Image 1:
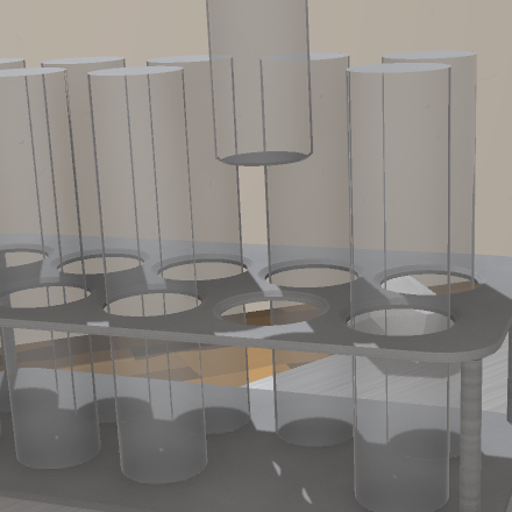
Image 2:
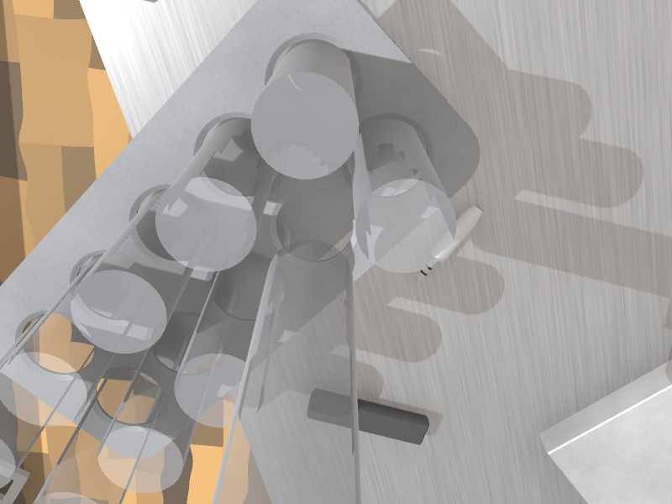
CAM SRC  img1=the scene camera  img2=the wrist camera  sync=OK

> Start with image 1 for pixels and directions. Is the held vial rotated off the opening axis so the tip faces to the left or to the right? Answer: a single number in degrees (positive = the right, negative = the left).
0
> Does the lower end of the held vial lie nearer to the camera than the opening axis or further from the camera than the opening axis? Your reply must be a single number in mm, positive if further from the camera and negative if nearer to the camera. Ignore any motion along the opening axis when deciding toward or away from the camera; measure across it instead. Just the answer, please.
0.0
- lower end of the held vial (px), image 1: (264, 158)
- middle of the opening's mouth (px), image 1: (271, 307)
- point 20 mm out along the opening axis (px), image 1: (267, 234)
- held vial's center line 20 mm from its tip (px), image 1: (260, 80)
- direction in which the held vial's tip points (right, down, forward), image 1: [0.05, 0.96, 0.27]
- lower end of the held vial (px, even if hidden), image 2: (310, 277)
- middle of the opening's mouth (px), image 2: (314, 228)
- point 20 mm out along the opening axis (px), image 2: (312, 250)
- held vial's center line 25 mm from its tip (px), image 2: (306, 319)
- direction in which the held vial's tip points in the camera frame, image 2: [0.01, -0.41, 0.91]
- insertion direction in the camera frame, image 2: [0.00, -0.40, 0.91]
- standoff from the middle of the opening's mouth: 40.3 mm
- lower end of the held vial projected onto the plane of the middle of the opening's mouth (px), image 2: (314, 228)
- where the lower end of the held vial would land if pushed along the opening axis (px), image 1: (270, 307)
